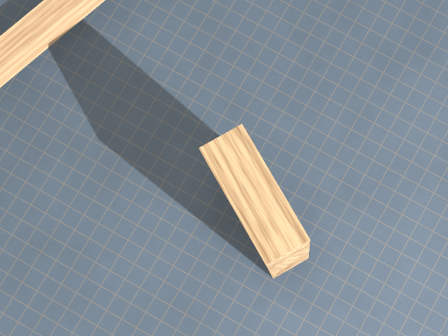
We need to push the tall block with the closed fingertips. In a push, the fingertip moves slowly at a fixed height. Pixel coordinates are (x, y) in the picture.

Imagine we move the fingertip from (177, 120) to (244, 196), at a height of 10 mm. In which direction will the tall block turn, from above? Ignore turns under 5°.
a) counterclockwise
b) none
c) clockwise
b
